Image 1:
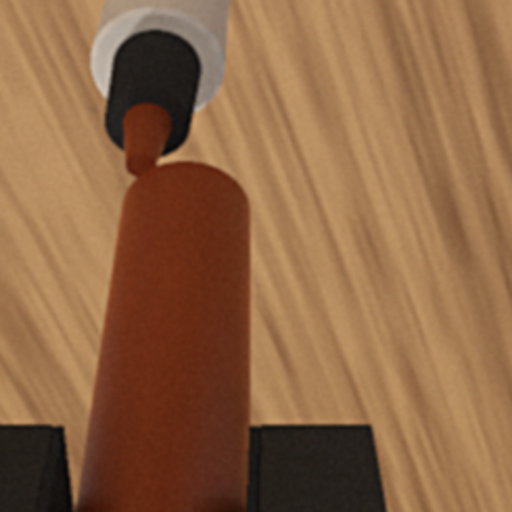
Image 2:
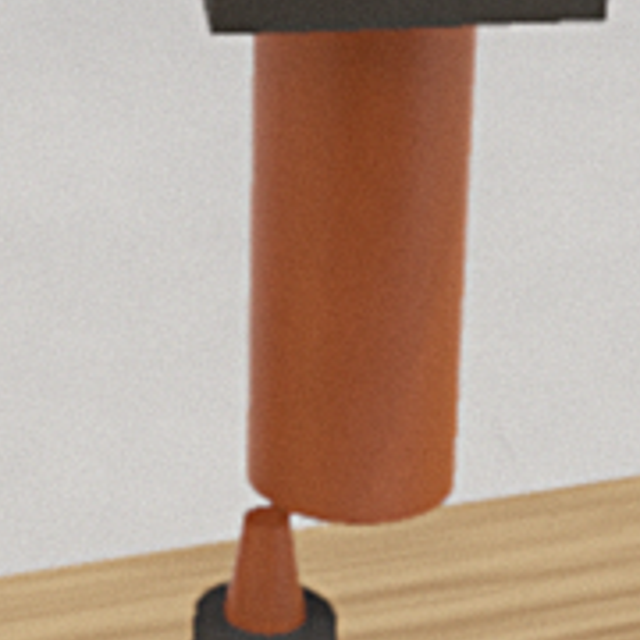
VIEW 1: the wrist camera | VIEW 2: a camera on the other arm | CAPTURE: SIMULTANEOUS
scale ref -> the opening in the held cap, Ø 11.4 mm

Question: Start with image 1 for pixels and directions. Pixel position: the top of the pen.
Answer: (140,165)
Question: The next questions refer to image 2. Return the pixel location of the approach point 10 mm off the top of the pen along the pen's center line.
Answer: (270,382)
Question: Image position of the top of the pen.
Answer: (267,516)
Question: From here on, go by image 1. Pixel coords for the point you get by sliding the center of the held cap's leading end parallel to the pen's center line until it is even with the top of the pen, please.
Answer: (186,209)
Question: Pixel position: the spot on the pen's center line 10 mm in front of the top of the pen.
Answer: (129,228)
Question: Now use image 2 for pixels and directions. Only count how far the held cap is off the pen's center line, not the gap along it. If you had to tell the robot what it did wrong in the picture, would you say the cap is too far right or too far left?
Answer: I'd say it's too far right.
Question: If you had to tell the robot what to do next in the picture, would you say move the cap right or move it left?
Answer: I'd say move it left.
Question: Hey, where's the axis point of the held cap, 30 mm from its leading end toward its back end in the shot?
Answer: (362,59)
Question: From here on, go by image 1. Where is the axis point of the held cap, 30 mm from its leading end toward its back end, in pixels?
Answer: (168,443)
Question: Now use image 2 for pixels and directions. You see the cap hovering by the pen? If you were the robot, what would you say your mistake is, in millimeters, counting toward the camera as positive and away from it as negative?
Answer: -5.2 mm
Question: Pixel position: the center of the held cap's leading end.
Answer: (348,479)
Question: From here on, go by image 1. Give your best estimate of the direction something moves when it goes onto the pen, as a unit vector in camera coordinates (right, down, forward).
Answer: [0.00, -0.48, 0.88]
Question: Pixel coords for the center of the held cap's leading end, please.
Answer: (186,211)
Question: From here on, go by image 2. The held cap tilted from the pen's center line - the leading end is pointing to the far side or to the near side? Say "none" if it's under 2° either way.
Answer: none
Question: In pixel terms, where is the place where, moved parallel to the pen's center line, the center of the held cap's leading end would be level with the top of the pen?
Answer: (348,483)
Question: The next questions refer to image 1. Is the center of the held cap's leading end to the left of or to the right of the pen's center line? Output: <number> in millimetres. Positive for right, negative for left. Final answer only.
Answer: 5.3
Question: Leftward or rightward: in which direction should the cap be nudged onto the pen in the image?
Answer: Leftward
